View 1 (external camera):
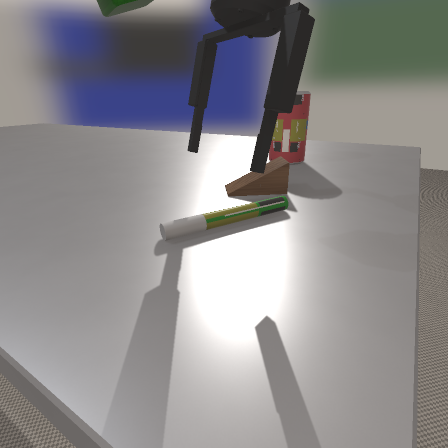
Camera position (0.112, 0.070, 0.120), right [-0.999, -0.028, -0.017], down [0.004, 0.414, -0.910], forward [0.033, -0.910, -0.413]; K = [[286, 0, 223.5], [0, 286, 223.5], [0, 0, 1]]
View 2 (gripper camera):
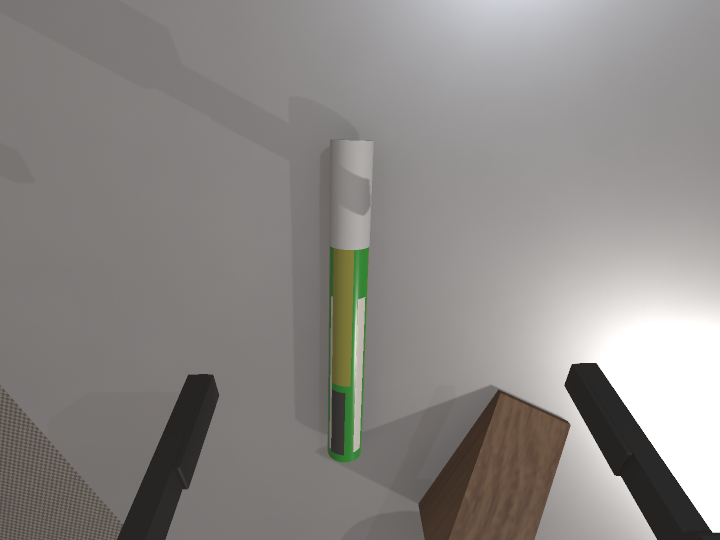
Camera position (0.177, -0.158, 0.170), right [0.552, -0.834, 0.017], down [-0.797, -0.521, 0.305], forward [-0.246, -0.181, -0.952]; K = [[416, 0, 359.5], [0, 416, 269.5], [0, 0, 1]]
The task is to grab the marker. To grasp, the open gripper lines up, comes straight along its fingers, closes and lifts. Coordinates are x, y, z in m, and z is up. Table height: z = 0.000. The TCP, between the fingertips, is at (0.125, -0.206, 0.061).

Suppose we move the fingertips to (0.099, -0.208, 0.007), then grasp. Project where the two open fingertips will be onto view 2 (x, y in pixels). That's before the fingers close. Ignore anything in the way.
(230, 359) and (468, 353)

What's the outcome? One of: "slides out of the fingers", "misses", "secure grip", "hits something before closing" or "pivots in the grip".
secure grip

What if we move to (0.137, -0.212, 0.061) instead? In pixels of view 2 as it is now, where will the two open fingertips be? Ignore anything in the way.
(253, 365) and (608, 355)

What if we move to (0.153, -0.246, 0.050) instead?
(377, 360) and (698, 350)

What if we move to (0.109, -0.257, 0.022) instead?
(336, 415) and (584, 408)

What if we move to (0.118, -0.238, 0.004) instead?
(312, 357) and (546, 350)

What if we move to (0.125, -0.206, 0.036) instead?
(239, 343) and (532, 335)

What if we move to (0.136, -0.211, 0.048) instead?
(258, 344) and (579, 335)

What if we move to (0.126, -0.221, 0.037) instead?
(275, 365) and (565, 357)
